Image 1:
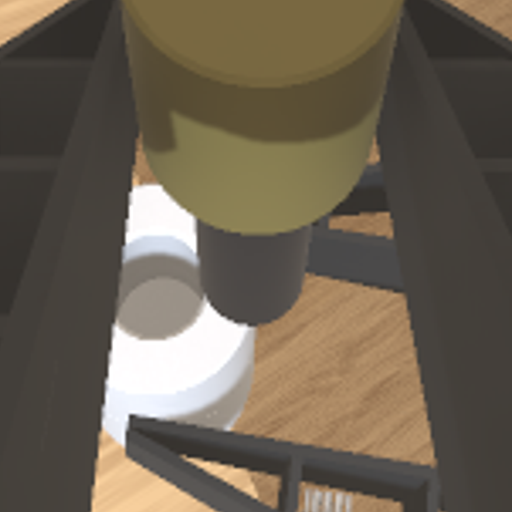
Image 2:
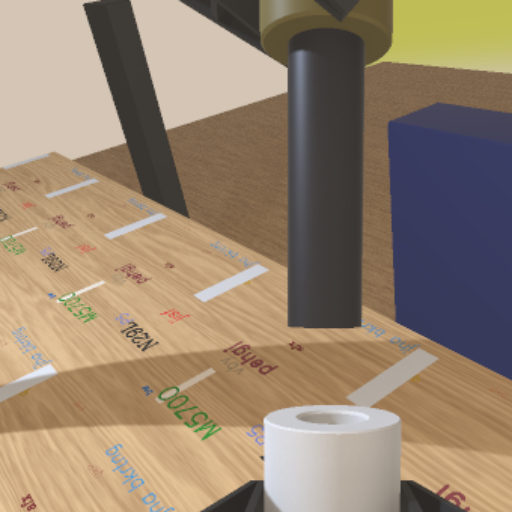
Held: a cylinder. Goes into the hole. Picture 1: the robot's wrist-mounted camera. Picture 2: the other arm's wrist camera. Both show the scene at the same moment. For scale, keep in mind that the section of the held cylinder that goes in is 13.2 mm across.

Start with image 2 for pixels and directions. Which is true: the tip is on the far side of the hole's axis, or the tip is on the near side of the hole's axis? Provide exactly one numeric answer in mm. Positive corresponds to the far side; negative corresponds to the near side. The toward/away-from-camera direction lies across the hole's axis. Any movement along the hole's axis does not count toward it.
-13.5
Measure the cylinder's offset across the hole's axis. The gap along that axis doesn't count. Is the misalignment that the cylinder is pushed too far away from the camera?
No
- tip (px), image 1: (251, 270)
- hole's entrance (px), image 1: (155, 282)
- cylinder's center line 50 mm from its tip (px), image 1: (256, 108)
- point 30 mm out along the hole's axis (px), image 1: (143, 208)
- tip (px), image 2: (324, 326)
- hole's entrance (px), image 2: (332, 416)
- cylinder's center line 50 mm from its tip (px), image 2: (326, 32)
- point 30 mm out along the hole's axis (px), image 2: (333, 269)
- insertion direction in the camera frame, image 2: [-0.01, 1.00, 0.10]
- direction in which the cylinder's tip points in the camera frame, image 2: [-0.01, 1.00, 0.10]
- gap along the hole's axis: 19.0 mm
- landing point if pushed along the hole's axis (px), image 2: (324, 431)
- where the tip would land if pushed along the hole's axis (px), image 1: (250, 312)
